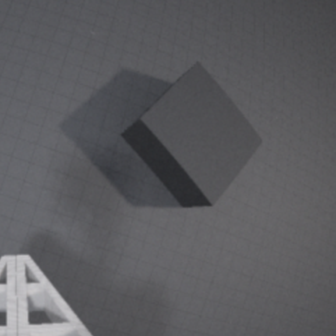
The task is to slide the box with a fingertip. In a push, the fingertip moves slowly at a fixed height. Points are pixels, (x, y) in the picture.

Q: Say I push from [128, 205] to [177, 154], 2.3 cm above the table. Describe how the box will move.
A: It slides along with almost no turn.
